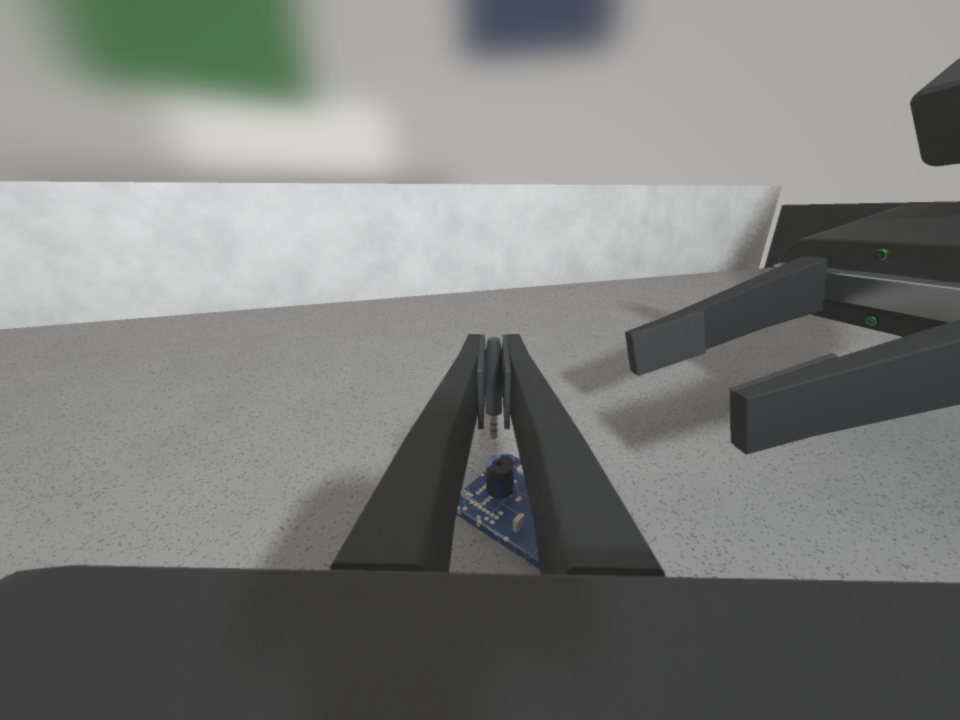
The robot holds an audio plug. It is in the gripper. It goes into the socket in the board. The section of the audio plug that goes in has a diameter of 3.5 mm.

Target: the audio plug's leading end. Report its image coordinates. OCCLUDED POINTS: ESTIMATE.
(493, 437)
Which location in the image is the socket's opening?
(500, 463)
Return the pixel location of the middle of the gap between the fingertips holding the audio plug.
(493, 359)
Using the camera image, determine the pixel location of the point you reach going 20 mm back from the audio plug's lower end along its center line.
(493, 399)
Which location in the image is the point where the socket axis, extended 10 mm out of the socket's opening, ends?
(500, 445)
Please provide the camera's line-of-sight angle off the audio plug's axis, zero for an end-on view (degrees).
55
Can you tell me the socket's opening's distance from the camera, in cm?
17.4 cm
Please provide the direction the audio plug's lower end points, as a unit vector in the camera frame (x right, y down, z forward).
[0.01, 0.92, 0.38]
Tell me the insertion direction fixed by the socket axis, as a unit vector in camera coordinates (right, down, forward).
[0.01, 0.92, 0.38]
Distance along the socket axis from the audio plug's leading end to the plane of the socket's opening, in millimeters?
11.8 mm
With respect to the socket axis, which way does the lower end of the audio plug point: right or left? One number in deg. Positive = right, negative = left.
0
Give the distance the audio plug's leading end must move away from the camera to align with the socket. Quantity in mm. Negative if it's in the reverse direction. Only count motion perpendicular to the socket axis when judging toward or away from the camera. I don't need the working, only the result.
-3.8
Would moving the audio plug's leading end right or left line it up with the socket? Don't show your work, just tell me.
Right
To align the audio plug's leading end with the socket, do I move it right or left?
Right
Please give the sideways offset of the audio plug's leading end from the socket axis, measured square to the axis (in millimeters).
4.9
